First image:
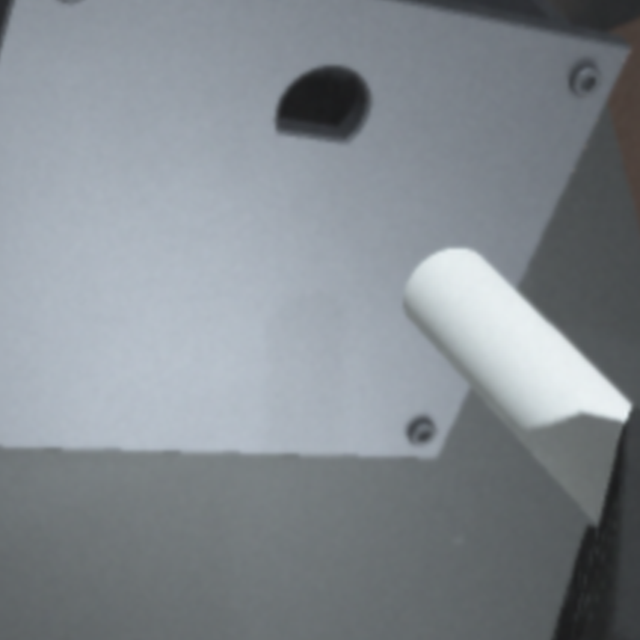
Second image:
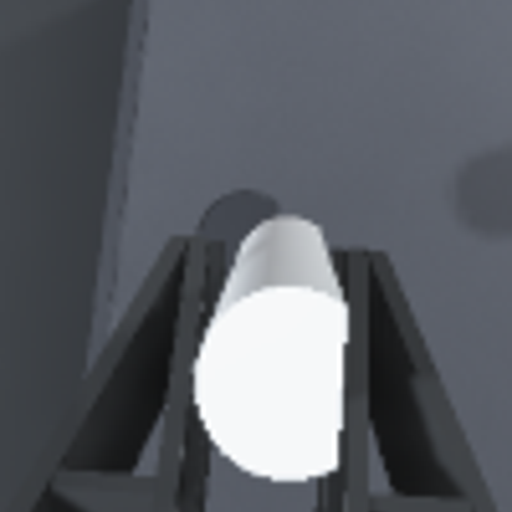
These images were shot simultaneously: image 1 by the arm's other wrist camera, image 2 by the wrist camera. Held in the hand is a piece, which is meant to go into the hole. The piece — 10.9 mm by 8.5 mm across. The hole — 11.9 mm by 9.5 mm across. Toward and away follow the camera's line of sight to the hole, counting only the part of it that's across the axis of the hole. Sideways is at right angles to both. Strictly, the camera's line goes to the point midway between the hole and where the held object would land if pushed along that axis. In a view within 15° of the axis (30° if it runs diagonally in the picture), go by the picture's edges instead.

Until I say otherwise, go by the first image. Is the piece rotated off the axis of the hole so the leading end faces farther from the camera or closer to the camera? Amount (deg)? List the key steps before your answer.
If it were straight, the piece would be seen about 46° from end-on
It's seen about 40° from end-on
Its rear end leans 46 - 40 = 6° closer to the camera, so its leading end points farther from the camera
=> 6 deg farther

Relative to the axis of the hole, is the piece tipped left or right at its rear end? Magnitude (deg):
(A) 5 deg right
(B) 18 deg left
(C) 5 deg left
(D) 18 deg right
A
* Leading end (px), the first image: [447, 292]
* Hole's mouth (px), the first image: [323, 111]
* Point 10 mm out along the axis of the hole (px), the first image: [355, 155]
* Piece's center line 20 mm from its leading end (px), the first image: [533, 382]
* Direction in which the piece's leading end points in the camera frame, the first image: [-0.51, -0.55, 0.66]
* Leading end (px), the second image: [287, 268]
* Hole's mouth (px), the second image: [245, 240]
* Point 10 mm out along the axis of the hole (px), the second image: [255, 245]
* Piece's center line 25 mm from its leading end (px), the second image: [287, 288]
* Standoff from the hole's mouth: 38.2 mm
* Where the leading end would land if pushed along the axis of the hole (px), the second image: [245, 248]
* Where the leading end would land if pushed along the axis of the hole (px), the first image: [316, 110]

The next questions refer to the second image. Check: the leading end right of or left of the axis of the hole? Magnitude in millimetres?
0.1 mm left
